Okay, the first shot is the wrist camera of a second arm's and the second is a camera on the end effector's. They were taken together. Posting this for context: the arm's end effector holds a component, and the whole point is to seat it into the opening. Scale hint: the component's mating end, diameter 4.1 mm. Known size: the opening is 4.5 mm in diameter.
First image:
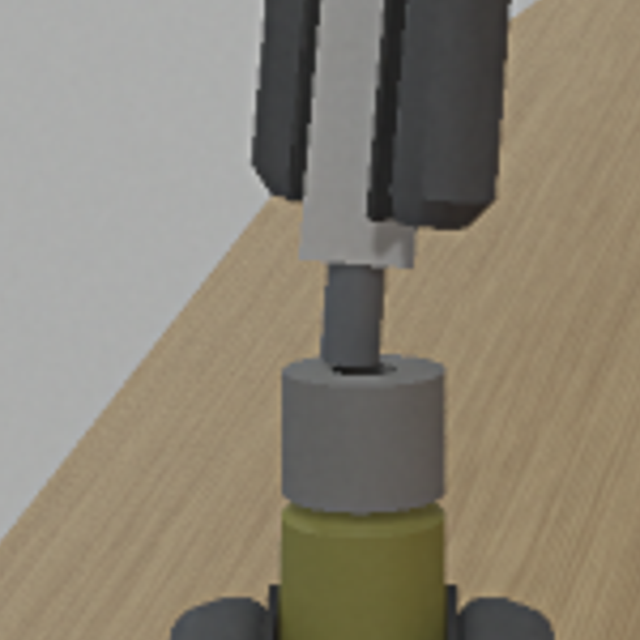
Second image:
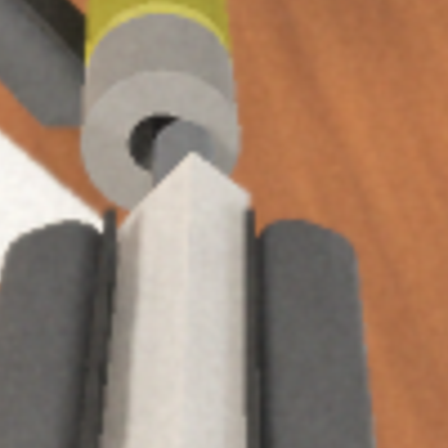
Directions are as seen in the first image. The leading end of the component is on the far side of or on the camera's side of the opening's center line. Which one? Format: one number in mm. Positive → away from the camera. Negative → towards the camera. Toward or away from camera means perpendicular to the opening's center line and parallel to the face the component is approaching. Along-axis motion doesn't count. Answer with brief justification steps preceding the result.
The first image: leading end at (349, 360), opening at (364, 369)
The second image: leading end at (184, 145), opening at (160, 143)
Let g be the gap along the axis, d the offset away from the first image's camera, and s the offset to the right in the first image
s ≈ -1.0 mm
In the first image it looks 0.5 mm out along the axis: 0.98 g + 0.19 d = 0.5
In the second image it looks 1.6 mm across the axis (right is positive): 0.78 d - 0.63 s = 1.6
Solving: g = 0.3 mm, d = 1.2 mm
=> 1.2

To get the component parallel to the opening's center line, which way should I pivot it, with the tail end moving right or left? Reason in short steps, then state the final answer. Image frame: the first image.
Leading end at (349, 360)
20 mm back along its center line: (374, 63)
If it were straight, that would be at (350, 62)
The difference has a component of 23.2 px right
At about 14.49 px/mm, that's 23.2 / 14.49 = 1.6 mm
Its tail end leans asin(1.6 / 20) = 5° that way, so its leading end points left
=> left
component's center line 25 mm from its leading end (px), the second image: (171, 434)
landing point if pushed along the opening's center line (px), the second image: (184, 142)
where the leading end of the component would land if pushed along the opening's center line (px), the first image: (349, 365)
